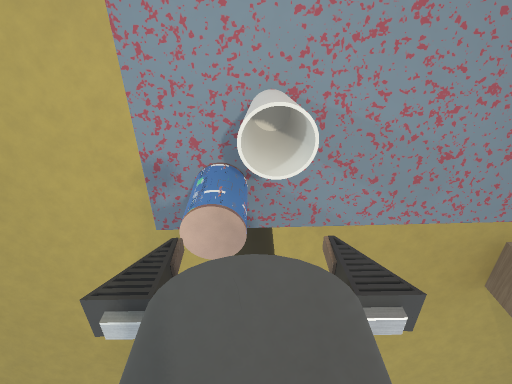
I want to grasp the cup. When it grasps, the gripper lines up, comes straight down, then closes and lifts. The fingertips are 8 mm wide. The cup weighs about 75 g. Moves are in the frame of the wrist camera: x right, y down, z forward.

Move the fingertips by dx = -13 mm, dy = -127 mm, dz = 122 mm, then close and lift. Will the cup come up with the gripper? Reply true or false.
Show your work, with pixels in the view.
Open fingertips: (200, 83) and (279, 82)
Their height above the table: 86 mm
Way in: clear.
Between the pads: nothing. They close 8 mm to the side of it.
Answer: false

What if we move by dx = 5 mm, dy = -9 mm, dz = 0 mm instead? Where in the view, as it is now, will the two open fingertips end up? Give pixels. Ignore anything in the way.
(193, 227) and (332, 225)

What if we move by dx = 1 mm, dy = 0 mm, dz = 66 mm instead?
(205, 228) and (304, 227)

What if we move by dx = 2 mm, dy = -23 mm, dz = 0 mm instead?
(188, 199) and (327, 197)

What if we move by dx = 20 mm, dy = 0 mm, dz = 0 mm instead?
(221, 244) and (360, 242)

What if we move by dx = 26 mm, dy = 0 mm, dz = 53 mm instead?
(238, 231) and (343, 229)

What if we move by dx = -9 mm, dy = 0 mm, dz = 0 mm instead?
(165, 244) and (304, 242)

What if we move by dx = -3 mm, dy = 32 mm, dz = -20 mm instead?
(166, 322) and (326, 319)

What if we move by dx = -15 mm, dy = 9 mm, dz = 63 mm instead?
(183, 241) and (283, 239)
